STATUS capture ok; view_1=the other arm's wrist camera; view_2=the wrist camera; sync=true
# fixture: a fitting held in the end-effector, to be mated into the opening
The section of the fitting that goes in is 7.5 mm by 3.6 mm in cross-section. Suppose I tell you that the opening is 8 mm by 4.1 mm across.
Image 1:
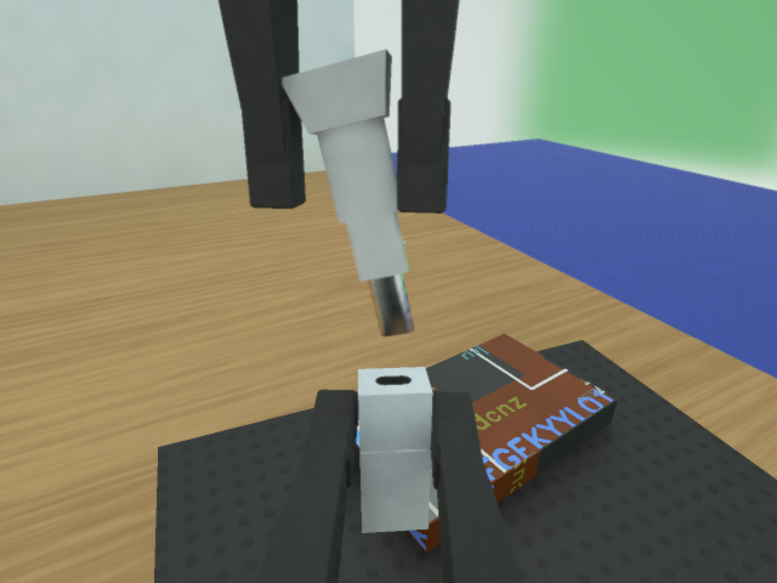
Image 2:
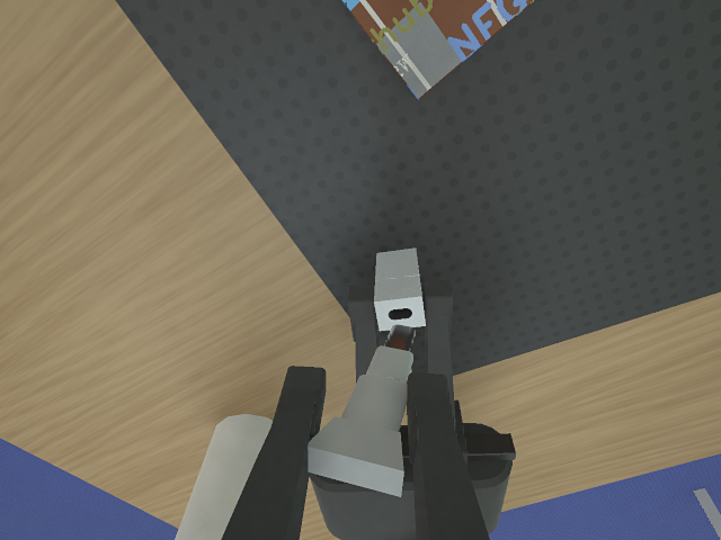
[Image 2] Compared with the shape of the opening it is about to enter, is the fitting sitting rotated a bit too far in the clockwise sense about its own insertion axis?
Yes
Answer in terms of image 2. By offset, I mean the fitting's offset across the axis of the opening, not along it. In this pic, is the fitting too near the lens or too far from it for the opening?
Too near
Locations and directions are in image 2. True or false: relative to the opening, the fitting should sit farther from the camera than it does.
True
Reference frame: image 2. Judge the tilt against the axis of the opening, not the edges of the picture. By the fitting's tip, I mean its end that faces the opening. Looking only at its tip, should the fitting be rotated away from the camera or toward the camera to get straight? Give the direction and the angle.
Toward the camera, 3.5°
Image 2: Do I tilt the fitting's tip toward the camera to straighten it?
Yes.
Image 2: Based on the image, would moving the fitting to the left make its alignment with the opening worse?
No
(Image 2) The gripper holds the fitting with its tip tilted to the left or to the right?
The tip is tilted to the right.
